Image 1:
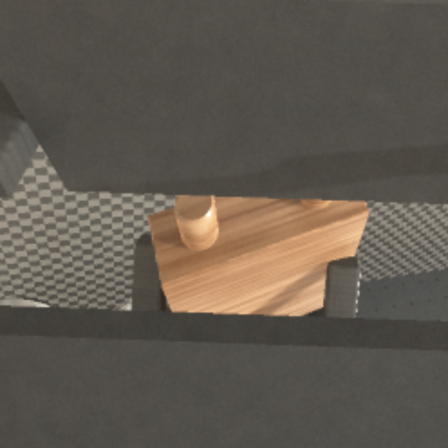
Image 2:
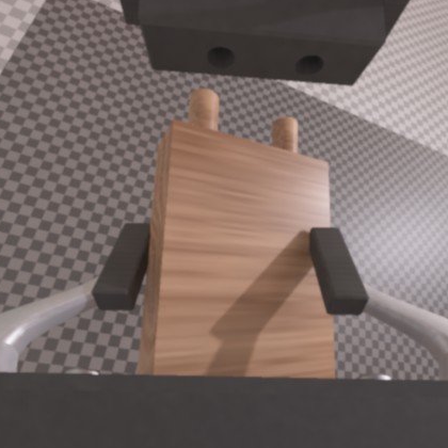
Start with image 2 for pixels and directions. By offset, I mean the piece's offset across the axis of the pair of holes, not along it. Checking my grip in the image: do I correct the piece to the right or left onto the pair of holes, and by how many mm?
Right, 6 mm

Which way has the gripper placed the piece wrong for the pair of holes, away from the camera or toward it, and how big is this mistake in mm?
Away from the camera, 1 mm.

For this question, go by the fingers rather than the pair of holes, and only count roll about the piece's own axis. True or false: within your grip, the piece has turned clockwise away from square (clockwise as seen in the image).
True

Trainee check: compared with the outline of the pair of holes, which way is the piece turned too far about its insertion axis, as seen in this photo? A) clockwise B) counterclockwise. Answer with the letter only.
A
